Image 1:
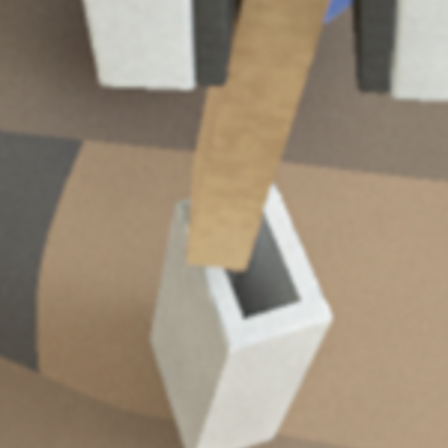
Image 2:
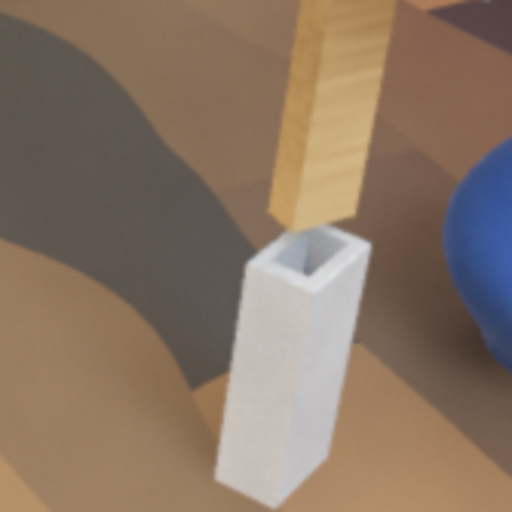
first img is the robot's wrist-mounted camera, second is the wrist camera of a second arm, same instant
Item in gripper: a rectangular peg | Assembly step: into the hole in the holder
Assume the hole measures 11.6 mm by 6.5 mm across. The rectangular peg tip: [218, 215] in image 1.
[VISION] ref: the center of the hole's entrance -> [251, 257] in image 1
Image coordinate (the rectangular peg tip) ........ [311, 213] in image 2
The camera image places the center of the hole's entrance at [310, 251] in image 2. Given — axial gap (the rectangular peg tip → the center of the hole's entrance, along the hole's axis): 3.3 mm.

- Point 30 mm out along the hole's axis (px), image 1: [300, 105]
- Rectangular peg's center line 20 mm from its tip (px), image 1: [243, 115]
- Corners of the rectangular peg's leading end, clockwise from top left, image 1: [193, 163], [248, 170], [245, 271], [185, 263]
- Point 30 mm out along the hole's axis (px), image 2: [345, 53]
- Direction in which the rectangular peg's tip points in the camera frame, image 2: [-0.08, 0.69, 0.72]
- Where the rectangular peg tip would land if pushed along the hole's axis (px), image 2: [308, 233]
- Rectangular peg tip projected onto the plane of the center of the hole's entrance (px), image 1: [214, 229]
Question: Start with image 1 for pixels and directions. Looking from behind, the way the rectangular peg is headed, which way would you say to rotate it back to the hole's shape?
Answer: Counterclockwise.
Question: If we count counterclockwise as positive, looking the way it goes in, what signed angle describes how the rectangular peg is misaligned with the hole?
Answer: -24°
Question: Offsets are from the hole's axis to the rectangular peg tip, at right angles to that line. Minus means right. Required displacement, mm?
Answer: -4 mm
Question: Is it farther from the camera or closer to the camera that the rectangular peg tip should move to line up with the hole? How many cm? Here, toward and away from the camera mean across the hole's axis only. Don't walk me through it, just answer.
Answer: 0.2 cm closer
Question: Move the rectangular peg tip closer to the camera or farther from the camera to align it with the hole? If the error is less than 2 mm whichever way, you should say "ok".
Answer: ok
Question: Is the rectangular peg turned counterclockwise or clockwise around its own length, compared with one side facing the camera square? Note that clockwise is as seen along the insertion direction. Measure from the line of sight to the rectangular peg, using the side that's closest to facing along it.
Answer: Counterclockwise
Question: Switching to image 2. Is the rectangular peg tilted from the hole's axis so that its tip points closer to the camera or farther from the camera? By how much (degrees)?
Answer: 0 degrees
